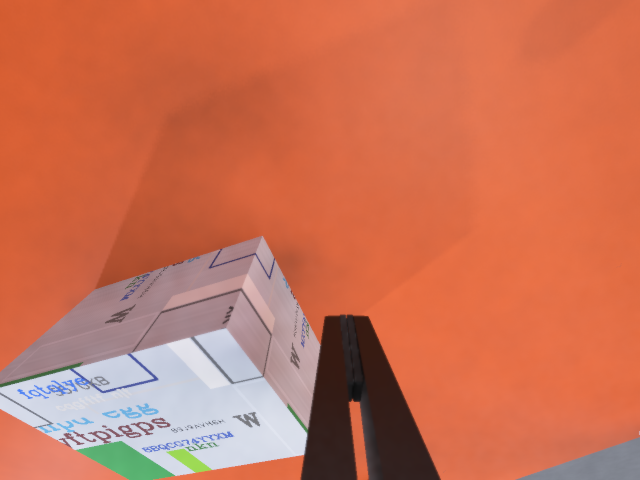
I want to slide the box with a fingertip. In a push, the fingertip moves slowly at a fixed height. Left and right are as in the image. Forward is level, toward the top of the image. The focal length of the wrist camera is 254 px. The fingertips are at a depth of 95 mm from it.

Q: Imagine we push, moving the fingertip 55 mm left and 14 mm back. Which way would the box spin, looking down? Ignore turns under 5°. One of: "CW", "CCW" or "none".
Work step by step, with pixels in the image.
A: The push goes from (345, 323) to (206, 348).
In the image, it goes mostly left.
The center of mass is at (196, 362). Projected to the push's height, it's at (175, 410).
The push's line passes above the center of mass.
Pushing left, above the center of mass, turns it counterclockwise.
Answer: CCW
